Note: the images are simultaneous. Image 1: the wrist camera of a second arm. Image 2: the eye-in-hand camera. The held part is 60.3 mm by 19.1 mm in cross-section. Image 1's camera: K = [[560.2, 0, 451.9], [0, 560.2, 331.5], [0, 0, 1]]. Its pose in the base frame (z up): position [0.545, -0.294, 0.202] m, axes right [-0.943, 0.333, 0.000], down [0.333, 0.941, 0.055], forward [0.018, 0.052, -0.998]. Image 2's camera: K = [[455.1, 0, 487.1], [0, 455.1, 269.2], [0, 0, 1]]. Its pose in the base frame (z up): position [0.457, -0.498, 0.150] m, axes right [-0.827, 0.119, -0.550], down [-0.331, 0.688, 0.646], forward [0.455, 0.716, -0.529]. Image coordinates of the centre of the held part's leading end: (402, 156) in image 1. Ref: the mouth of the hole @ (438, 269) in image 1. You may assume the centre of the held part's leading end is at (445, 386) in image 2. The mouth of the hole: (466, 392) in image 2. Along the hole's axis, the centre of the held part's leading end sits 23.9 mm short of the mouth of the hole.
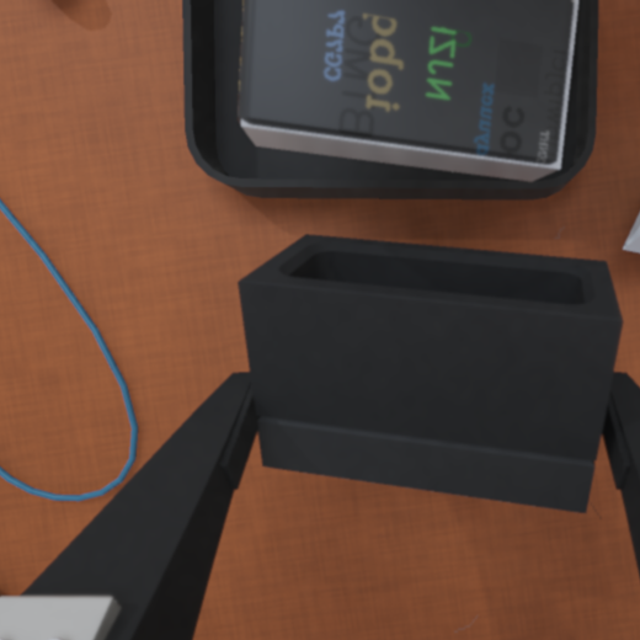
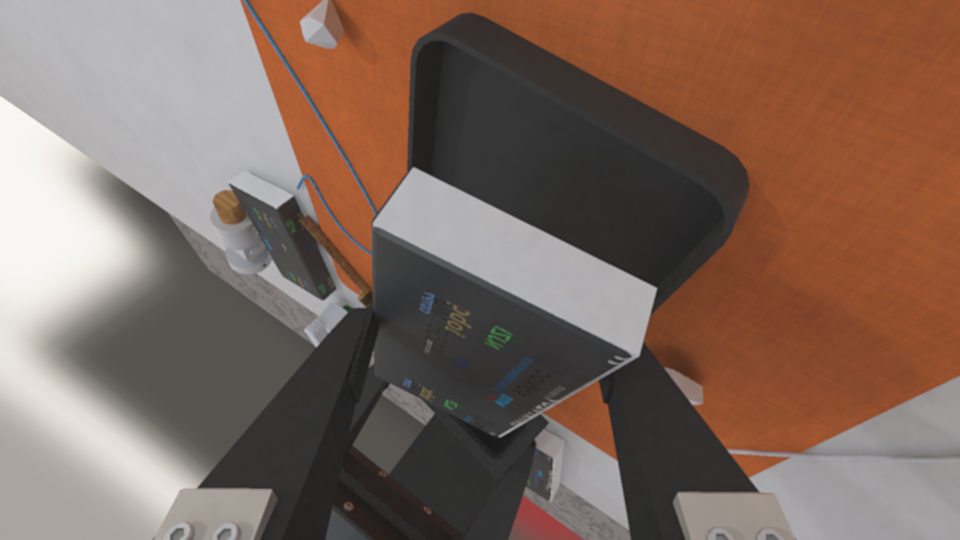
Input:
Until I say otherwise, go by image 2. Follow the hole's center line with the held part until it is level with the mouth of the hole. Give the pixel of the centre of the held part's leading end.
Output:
(451, 385)

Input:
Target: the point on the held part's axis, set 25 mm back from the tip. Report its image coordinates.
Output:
(453, 371)

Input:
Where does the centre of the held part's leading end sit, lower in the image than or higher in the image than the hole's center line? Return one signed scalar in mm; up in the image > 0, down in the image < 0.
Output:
3.3

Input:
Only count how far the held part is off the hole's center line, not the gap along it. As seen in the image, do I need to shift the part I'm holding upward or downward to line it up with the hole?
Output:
downward

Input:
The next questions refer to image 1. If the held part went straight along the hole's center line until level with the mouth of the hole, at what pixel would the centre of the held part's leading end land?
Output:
(401, 270)

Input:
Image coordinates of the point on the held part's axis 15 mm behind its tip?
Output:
(408, 79)

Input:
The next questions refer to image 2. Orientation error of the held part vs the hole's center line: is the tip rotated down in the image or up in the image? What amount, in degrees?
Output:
14.6° down

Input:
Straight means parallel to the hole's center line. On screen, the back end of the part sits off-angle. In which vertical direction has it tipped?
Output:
Up

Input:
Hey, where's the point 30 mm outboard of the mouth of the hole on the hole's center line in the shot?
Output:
(460, 395)

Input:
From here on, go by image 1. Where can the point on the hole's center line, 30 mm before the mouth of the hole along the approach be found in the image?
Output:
(443, 125)

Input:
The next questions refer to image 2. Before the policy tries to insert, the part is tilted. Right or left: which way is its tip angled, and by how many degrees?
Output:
Left, 13.8 degrees

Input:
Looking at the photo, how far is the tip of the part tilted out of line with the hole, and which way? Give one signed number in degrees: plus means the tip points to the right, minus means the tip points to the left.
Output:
-13.8°

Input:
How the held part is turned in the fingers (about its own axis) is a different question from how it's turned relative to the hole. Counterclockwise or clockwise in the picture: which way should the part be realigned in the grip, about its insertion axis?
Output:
counterclockwise

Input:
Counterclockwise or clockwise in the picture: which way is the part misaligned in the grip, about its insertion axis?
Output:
clockwise

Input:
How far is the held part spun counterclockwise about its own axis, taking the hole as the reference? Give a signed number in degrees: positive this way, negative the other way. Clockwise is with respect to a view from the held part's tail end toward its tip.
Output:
18.8

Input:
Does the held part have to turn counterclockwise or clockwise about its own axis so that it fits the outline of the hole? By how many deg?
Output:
18.8° clockwise

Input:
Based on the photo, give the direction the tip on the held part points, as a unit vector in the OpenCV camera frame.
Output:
[-0.21, 0.45, 0.87]
